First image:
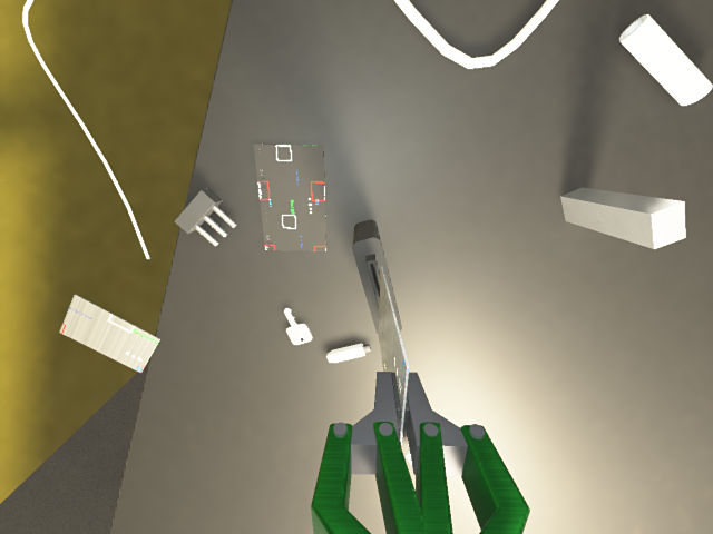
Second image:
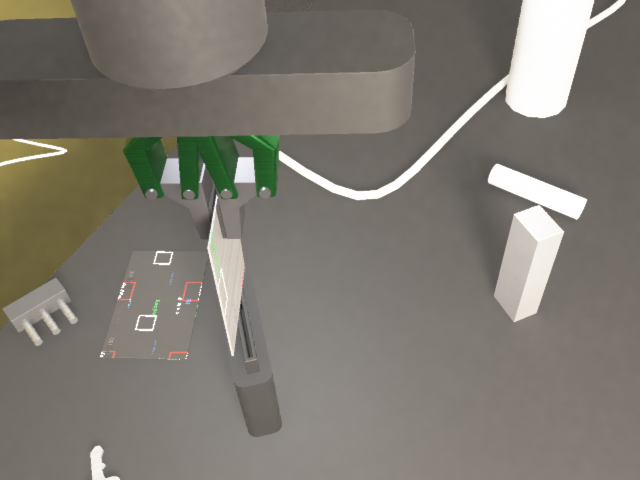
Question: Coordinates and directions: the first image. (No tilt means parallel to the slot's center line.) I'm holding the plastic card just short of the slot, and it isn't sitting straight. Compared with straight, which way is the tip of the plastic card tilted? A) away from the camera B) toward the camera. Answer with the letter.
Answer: B
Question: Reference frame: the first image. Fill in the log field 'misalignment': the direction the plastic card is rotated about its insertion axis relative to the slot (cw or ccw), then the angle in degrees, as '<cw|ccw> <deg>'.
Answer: cw 15
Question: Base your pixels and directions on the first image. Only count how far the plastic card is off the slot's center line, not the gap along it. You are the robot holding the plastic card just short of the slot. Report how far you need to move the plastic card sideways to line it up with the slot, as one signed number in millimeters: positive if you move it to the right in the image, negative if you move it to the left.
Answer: +1 mm
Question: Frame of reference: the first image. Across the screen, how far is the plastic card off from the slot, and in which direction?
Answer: 1 mm to the left
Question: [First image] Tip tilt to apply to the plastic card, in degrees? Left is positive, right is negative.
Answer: -2°
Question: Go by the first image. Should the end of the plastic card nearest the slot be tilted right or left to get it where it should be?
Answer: right
